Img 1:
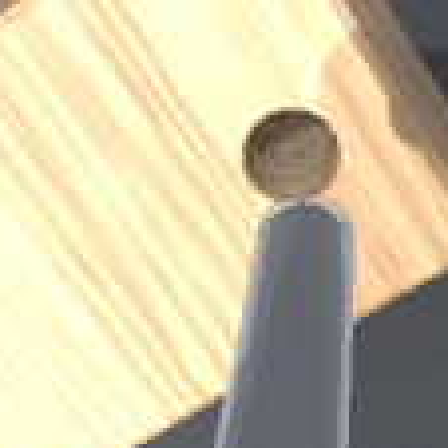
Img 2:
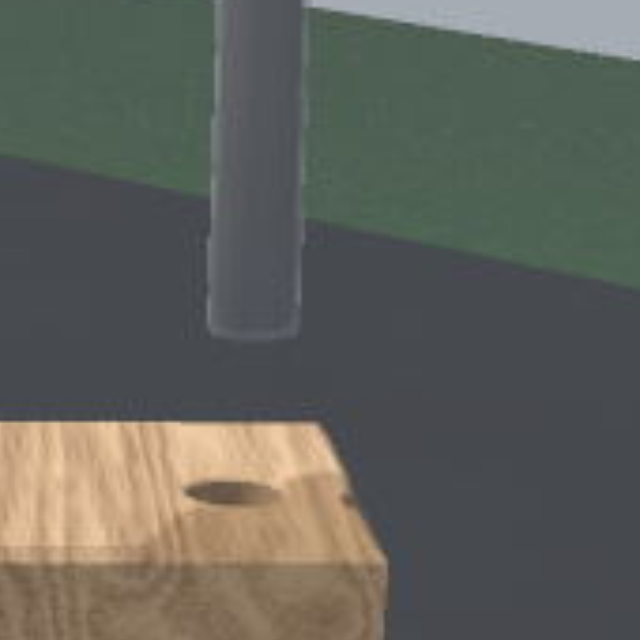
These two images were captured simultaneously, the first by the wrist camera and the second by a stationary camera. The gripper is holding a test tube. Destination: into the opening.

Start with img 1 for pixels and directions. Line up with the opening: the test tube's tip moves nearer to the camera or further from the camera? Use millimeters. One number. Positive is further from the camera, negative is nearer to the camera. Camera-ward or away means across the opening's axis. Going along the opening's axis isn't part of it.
-1.7
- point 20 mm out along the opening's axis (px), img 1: [290, 231]
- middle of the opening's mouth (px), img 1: [292, 157]
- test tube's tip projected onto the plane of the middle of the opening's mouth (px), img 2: [241, 497]

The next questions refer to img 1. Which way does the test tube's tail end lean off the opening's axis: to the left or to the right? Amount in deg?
left, 3 deg

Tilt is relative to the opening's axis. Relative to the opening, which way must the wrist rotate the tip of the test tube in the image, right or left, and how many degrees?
Left, 3 degrees
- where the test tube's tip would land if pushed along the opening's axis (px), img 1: [306, 173]
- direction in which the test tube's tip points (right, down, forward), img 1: [0.10, -0.50, 0.86]
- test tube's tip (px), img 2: [253, 332]

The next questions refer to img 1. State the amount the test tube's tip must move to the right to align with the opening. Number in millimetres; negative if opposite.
-1.5
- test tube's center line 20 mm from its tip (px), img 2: [259, 133]
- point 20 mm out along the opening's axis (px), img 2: [250, 295]
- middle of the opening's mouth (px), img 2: [236, 491]
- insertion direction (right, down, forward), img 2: [-0.07, 1.00, 0.02]
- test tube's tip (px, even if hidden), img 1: [306, 235]
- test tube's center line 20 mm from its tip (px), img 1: [295, 328]

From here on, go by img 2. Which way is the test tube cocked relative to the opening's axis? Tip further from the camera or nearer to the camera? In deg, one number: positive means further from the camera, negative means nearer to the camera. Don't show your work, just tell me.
-1
